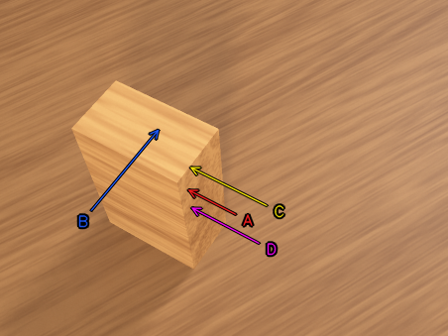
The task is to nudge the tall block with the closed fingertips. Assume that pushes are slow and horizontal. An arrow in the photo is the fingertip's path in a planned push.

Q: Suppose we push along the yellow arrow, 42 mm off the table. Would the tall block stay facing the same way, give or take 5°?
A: No.
